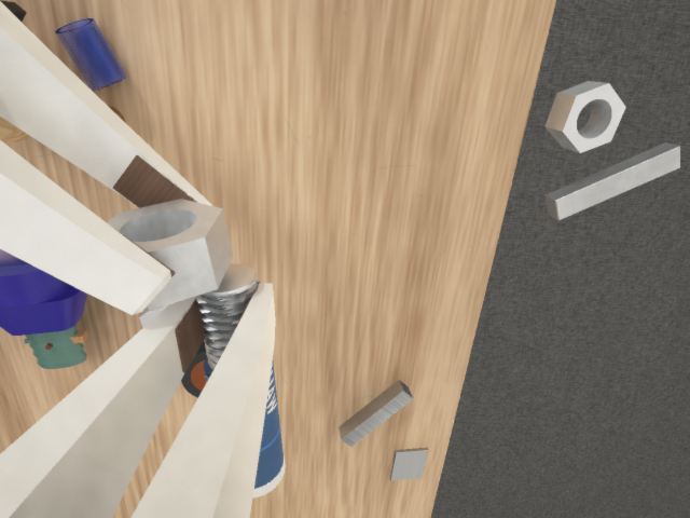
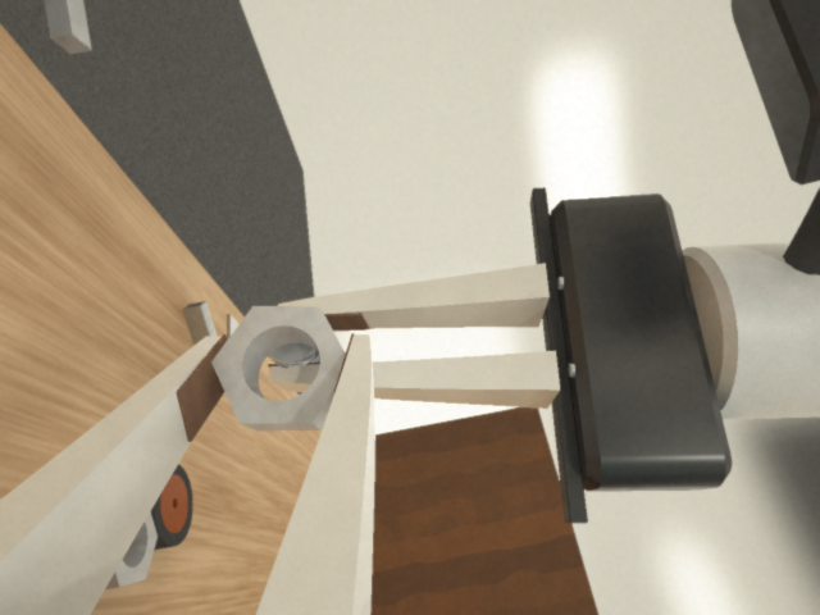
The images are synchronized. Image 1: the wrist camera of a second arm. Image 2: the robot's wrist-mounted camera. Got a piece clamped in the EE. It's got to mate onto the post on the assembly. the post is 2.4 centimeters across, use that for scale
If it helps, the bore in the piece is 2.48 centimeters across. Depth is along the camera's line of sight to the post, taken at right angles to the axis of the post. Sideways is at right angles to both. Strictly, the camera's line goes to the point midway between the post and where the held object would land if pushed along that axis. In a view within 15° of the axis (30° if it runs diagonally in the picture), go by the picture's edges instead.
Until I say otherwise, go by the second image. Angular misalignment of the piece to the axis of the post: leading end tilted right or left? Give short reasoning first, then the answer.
Leading end at [293, 376]
20 mm back along its center line: [281, 362]
If it were straight, that would be at [278, 360]
The difference has a component of 3.8 px right
At about 3.08 px/mm, that's 3.8 / 3.08 = 1.2 mm
Its tail end leans asin(1.2 / 20) = 3° that way, so its leading end points left
=> left

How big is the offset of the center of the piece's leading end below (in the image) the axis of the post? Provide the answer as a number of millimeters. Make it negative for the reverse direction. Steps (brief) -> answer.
Leading end at [293, 376], post at [290, 333]
Gap along the axis ≈ 3.2 mm
Pushed straight on, it lands at [295, 378]
Its miss has a component of 45.0 px down in the image
Scale that way ≈ 2.59 px/mm
Offset = 45.0 / 2.59 = 17.4 mm
=> 17.4

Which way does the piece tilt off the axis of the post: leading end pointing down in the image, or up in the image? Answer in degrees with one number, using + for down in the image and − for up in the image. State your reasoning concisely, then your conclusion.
Leading end at [293, 376]
20 mm back along its center line: [281, 362]
If it were straight, that would be at [278, 360]
The difference has a component of 2.5 px down in the image
At about 3.0 px/mm, that's 2.5 / 3.0 = 0.8 mm
Its tail end leans asin(0.8 / 20) = 2° that way, so its leading end points up in the image
=> -2

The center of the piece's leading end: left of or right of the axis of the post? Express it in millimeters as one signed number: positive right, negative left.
3.5
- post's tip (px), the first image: [225, 277]
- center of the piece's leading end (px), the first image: [174, 274]
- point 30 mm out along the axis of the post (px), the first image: [213, 201]
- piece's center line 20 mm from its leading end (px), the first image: [159, 225]
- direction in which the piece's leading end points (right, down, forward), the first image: [0.04, 0.86, 0.51]
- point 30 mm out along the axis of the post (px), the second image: [267, 302]
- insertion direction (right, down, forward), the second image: [0.02, 0.39, 0.92]
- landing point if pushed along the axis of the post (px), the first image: [175, 281]
